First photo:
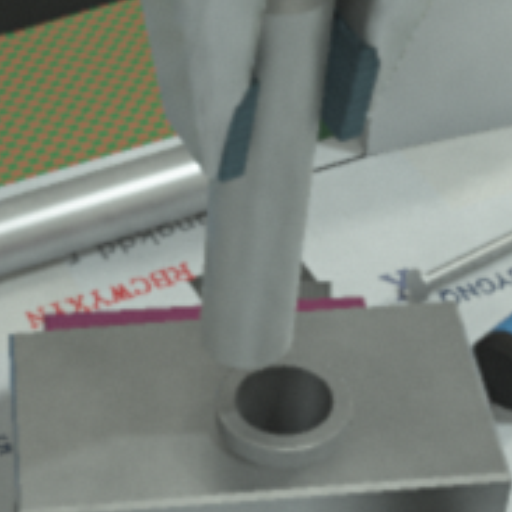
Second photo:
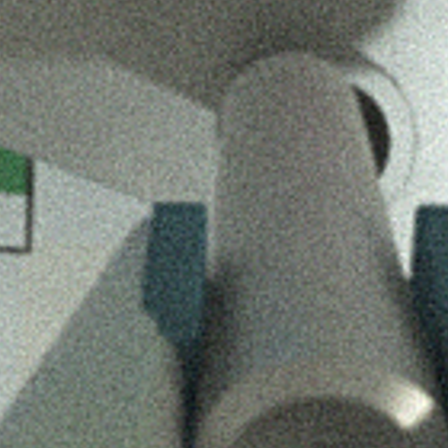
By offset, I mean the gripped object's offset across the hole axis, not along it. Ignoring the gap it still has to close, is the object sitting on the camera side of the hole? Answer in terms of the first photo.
No
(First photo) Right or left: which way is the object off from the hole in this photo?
It's off to the left.
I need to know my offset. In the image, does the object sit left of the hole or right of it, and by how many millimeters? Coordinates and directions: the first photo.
Left of it, 8.8 mm
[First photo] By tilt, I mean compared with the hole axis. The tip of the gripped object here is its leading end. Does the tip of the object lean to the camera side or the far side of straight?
It leans to the far side, by 4°.
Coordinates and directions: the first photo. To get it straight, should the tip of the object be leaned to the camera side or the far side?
Lean it 4° to the camera side.
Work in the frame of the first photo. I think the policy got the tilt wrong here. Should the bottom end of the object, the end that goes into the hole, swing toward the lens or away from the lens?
toward
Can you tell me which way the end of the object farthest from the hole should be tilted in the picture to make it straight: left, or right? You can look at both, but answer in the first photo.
Left
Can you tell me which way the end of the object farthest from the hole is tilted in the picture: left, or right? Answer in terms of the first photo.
Right
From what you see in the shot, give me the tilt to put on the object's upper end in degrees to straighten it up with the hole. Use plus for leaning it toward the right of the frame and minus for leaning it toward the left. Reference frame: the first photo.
-2°
